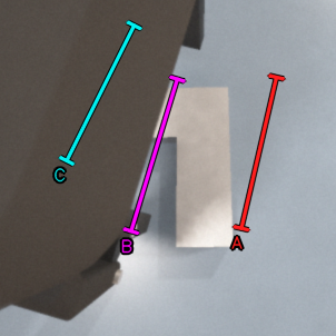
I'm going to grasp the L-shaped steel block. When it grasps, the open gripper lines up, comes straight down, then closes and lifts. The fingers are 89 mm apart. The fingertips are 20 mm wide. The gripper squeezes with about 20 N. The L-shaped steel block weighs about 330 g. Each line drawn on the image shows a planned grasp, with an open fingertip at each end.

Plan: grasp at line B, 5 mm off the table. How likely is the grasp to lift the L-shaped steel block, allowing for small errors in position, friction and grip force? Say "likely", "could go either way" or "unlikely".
likely
